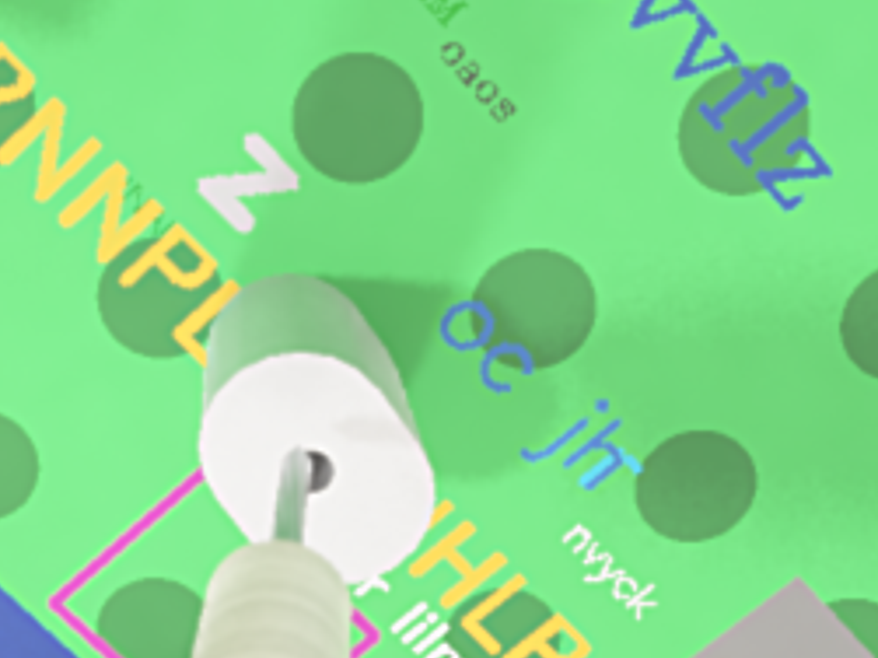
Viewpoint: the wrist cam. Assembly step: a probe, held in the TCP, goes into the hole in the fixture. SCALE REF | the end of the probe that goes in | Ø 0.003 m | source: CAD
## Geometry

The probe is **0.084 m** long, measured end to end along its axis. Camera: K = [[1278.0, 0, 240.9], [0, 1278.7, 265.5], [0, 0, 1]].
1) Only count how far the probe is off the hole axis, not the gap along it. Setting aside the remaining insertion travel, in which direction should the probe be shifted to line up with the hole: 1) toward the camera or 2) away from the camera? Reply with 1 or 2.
2

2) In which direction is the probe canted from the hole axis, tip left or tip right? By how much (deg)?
Right, 5.2°

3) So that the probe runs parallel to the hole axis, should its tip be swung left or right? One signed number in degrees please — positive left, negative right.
5.2

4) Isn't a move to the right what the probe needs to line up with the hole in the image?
Yes

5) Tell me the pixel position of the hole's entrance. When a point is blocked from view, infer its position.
(310, 471)

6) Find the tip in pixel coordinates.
(298, 445)

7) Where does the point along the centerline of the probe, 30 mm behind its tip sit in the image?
(279, 596)

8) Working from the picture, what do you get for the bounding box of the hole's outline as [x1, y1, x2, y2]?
[286, 449, 335, 494]

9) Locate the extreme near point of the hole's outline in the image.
(308, 449)

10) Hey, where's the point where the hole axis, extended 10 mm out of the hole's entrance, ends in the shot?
(316, 513)

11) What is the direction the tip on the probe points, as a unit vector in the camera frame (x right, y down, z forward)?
[0.09, -0.26, 0.96]

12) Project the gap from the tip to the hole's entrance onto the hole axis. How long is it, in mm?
5.9 mm

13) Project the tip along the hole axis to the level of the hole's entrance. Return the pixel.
(295, 424)
